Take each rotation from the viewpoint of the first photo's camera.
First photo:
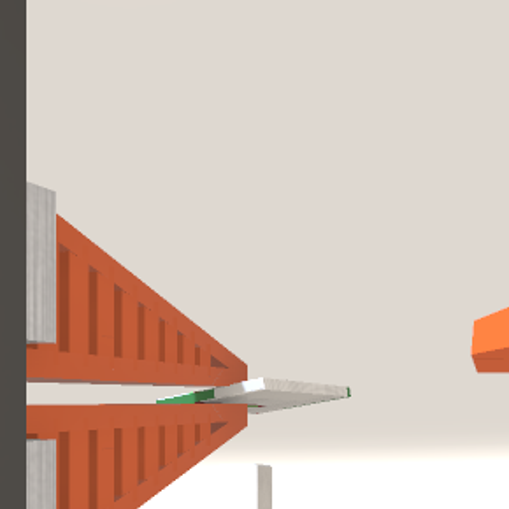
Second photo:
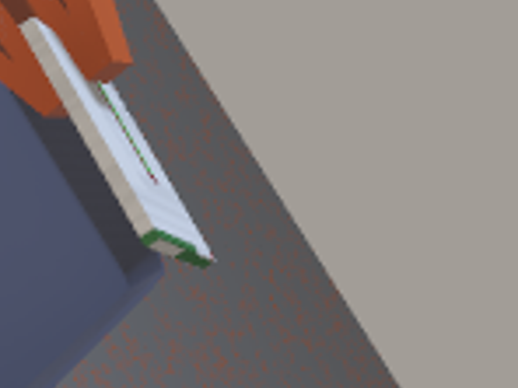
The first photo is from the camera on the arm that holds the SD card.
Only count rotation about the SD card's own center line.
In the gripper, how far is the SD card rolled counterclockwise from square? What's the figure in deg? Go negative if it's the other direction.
9
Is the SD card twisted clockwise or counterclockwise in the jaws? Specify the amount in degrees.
Counterclockwise, 9°
